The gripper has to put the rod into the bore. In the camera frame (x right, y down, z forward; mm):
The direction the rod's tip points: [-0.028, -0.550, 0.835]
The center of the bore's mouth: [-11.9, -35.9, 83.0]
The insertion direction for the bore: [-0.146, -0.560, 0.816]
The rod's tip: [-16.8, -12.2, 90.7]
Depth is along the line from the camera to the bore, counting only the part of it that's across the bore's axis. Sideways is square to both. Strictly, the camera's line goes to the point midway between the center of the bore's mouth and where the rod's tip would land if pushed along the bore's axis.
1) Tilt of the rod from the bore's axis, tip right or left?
Right

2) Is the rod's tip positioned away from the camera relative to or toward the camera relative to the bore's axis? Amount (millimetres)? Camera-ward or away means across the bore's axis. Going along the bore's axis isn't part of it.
Away, 24.2 mm

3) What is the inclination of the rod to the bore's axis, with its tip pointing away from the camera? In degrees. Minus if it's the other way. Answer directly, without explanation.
1

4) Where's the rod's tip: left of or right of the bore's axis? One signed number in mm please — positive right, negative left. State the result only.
-4.4
